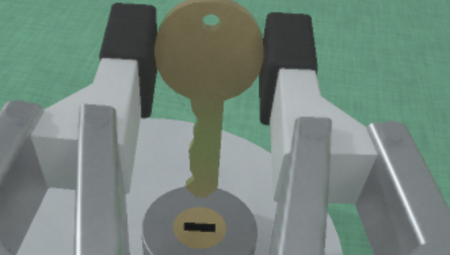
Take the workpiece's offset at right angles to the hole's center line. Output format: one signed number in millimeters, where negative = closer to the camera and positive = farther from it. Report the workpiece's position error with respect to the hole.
2.9
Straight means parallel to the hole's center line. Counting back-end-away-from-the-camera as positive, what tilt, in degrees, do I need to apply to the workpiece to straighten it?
-11 degrees
